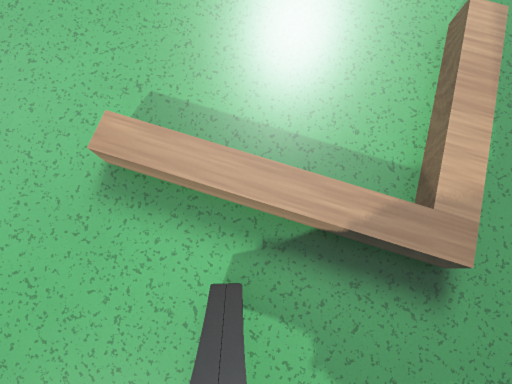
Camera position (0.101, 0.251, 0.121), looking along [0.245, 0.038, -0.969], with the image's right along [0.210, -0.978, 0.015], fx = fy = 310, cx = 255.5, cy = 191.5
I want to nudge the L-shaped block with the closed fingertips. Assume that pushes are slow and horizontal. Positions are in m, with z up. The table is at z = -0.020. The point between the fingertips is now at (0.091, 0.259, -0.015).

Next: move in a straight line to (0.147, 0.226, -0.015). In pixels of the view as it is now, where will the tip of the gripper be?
(326, 183)

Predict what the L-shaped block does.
It slides along with almost no turn.

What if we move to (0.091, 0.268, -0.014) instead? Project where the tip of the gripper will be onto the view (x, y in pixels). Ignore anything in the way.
(204, 287)
